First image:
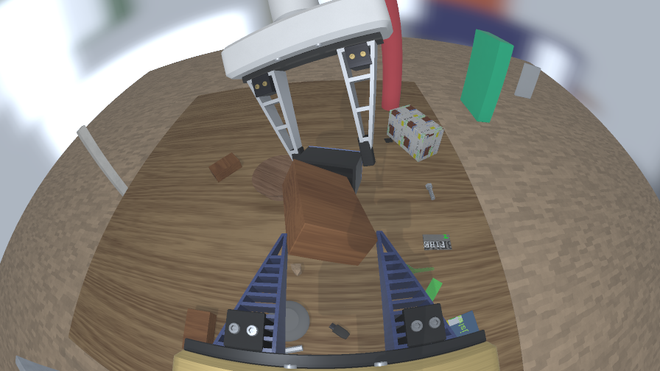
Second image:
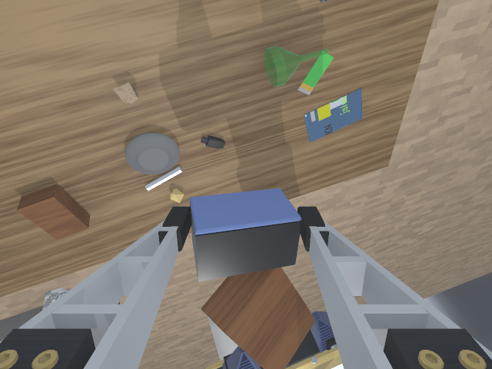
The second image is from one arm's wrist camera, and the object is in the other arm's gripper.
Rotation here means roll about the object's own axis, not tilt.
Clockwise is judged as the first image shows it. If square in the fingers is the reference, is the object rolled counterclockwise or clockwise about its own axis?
Clockwise
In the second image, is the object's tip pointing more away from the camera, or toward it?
Toward
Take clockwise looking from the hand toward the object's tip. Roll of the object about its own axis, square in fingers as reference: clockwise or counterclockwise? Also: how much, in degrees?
Clockwise, 28°
